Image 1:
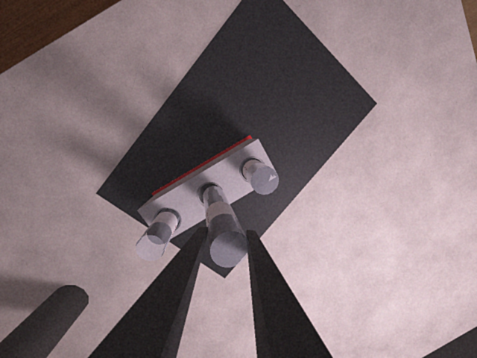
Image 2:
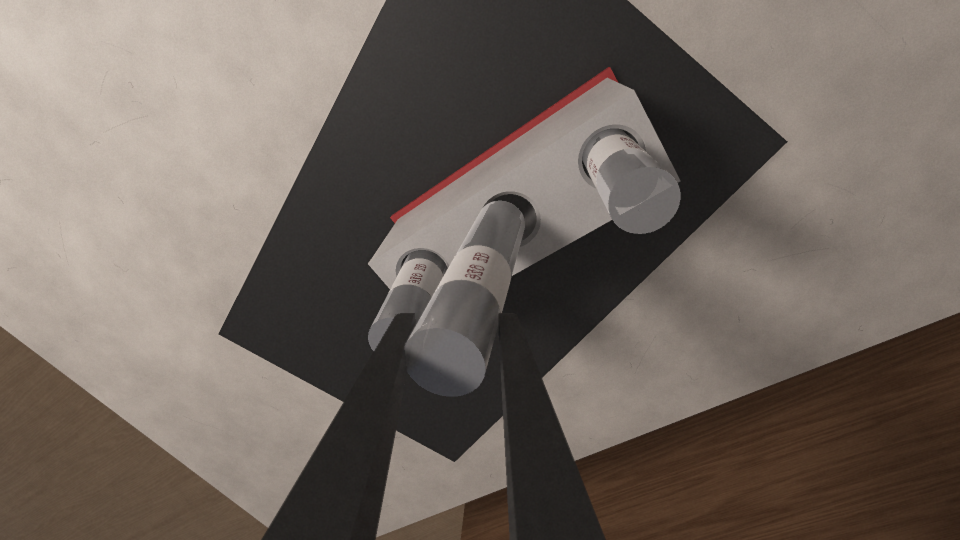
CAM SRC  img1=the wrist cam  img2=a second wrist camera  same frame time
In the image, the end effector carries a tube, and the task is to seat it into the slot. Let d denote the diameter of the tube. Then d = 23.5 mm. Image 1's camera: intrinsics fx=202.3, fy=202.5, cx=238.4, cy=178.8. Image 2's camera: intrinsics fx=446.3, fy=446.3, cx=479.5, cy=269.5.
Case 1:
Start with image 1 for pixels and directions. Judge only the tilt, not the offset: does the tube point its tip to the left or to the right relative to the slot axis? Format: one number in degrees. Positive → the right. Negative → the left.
-6
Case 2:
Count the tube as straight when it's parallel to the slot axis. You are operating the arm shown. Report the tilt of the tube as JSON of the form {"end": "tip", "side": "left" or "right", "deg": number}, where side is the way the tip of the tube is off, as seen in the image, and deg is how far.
{"end": "tip", "side": "left", "deg": 6}
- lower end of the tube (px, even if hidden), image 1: [213, 196]
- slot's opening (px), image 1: [210, 195]
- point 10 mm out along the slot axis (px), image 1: [209, 197]
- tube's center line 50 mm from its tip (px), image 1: [218, 212]
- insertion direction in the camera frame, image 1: [-0.10, -0.20, 0.98]
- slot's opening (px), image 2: [510, 220]
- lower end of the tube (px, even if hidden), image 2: [501, 223]
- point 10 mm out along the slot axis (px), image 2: [509, 228]
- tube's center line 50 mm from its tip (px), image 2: [482, 268]
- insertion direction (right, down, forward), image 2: [0.08, -0.46, 0.88]
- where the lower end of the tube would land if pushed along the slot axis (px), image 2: [501, 220]
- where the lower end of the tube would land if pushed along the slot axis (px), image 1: [213, 195]
